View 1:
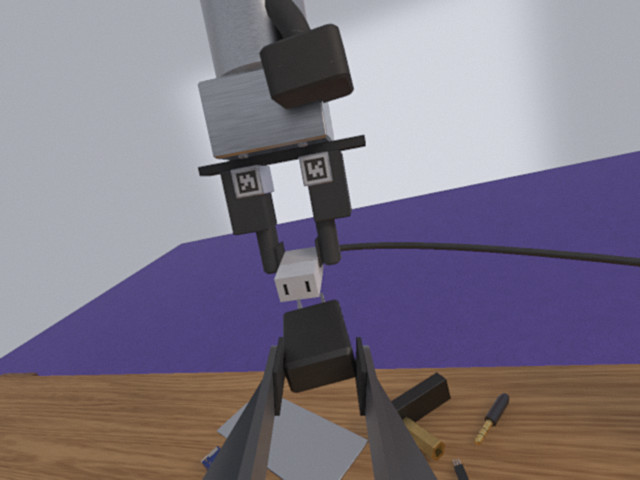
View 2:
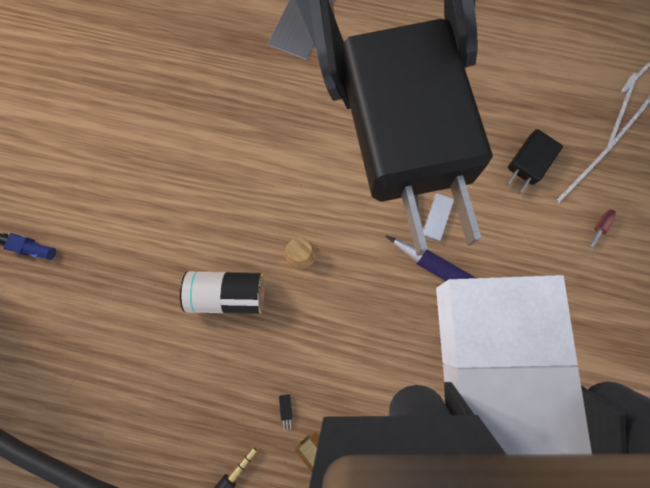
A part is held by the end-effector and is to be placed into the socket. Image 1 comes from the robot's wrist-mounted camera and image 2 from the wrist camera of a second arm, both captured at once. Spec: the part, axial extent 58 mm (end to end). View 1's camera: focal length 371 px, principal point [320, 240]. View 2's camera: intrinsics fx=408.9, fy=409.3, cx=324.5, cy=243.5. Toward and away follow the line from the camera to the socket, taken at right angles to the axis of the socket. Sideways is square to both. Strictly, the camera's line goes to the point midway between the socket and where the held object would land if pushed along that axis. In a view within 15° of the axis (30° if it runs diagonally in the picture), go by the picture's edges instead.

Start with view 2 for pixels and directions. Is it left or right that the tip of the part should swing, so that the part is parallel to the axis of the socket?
Left

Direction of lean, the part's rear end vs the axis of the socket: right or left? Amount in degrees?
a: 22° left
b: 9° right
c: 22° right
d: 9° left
d

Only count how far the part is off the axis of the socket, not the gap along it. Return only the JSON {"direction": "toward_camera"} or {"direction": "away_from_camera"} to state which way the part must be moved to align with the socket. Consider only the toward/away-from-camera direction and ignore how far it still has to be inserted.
{"direction": "toward_camera"}

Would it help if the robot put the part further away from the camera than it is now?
No

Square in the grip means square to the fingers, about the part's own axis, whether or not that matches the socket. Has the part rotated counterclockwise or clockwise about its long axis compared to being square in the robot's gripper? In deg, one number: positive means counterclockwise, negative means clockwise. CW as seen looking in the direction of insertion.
14

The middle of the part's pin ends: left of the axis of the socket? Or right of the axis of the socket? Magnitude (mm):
Left, 9.1 mm
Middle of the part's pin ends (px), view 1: [311, 300]
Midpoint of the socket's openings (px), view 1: [296, 288]
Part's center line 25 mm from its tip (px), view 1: [314, 326]
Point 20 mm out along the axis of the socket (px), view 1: [291, 307]
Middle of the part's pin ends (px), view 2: [448, 248]
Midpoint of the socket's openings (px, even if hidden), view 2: [494, 282]
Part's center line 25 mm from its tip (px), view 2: [422, 153]
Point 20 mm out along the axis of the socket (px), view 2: [483, 196]
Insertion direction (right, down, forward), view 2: [0.03, 0.97, -0.22]
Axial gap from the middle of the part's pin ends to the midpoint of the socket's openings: 9.0 mm
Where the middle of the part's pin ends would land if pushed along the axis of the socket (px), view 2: [452, 285]
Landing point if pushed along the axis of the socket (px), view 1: [312, 292]
